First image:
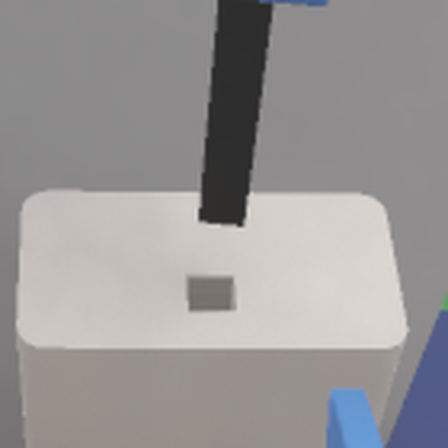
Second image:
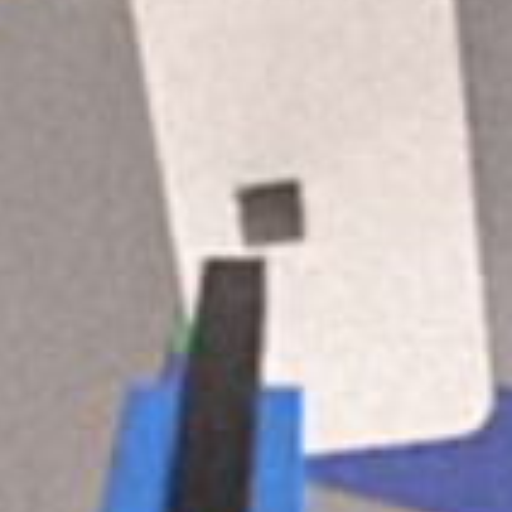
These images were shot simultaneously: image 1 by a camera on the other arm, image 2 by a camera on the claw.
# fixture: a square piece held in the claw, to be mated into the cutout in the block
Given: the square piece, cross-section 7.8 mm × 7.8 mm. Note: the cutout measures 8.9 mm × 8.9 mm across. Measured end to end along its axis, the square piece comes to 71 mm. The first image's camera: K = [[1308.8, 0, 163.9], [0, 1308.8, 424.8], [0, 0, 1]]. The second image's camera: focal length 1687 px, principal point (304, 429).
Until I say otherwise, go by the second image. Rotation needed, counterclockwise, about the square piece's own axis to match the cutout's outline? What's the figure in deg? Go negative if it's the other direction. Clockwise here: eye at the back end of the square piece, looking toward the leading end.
7.7

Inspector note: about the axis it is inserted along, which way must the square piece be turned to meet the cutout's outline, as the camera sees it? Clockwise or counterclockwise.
counterclockwise

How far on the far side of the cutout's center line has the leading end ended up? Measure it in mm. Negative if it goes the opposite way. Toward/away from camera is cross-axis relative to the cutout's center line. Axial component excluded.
0.7

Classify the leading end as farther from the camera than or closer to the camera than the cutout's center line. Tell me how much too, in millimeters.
0.7 mm farther

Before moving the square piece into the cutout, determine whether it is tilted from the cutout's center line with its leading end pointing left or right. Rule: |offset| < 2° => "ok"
ok

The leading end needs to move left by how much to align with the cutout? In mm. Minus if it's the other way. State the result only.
-3.7

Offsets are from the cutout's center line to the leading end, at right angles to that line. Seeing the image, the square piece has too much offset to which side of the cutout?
The left
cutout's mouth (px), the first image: (211, 293)
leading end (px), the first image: (222, 208)
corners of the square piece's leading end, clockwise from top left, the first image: (201, 189), (247, 194), (244, 227), (197, 222)
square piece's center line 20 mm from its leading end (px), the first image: (233, 115)
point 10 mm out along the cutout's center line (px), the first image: (215, 256)
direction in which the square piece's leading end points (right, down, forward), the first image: [-0.04, 0.59, 0.81]
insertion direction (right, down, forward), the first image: [-0.04, 0.59, 0.81]
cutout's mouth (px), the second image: (270, 215)
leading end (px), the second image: (235, 286)
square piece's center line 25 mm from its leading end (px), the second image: (227, 370)
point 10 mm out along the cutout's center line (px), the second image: (269, 240)
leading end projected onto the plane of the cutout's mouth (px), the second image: (242, 217)
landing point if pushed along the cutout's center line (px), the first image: (211, 308)
